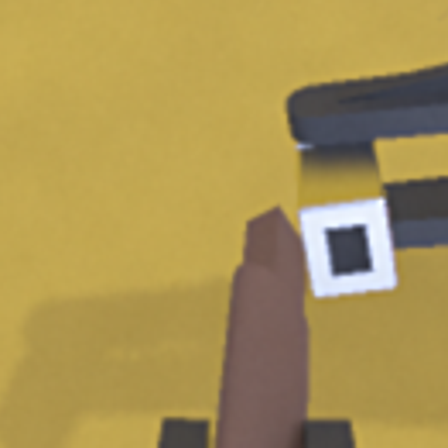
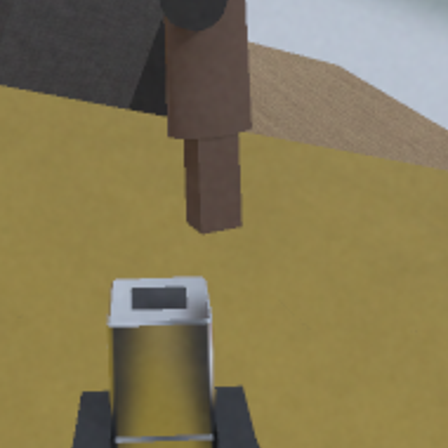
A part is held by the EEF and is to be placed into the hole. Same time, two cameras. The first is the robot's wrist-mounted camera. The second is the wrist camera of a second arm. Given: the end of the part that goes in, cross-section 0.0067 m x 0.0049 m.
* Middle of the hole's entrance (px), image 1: (348, 250)
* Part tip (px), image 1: (276, 231)
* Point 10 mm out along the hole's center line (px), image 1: (354, 303)
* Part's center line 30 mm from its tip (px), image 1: (263, 427)
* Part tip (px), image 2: (214, 225)
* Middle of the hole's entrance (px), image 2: (158, 298)
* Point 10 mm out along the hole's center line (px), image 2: (156, 224)
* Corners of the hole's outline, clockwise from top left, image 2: (131, 288), (185, 286), (188, 308), (130, 310)
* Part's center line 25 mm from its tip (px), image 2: (207, 54)
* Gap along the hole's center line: 6.0 mm
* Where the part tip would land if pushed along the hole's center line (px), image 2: (215, 266)
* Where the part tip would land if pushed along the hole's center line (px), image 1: (276, 202)

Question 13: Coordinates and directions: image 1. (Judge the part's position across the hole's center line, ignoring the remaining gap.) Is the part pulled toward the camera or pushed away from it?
pulled

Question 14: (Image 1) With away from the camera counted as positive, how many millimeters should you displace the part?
7.7 mm

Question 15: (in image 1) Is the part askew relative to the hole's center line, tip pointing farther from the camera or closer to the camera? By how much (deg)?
0°

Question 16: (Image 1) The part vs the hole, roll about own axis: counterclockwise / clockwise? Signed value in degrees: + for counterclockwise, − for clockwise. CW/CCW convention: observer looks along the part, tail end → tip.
22

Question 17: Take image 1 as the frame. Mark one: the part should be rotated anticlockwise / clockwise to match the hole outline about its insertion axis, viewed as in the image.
clockwise

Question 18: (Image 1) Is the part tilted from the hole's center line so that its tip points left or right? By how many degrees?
Right, 3°

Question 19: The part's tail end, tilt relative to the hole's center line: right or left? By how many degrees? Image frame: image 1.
Left, 3°
